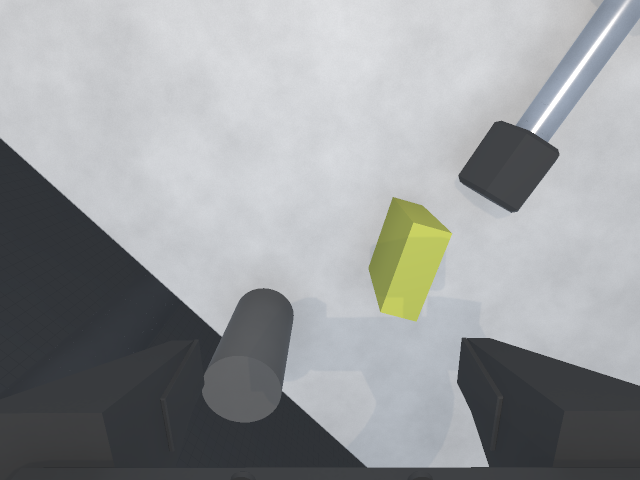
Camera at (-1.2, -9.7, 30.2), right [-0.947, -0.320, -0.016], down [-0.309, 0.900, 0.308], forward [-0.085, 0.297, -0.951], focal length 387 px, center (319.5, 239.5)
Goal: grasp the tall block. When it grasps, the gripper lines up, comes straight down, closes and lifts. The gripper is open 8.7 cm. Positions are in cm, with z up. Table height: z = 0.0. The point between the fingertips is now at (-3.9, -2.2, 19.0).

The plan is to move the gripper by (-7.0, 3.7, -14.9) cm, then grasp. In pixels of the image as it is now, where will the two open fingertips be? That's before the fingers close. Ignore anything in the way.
(342, 308) and (458, 306)

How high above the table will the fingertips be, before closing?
4.1 cm

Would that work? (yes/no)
yes

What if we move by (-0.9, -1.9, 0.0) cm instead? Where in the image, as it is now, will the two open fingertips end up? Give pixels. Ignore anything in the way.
(242, 321) and (510, 319)

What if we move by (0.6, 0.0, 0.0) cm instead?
(185, 357) and (443, 355)

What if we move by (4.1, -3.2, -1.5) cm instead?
(119, 225) and (373, 221)

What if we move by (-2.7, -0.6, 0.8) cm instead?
(280, 384) and (553, 383)
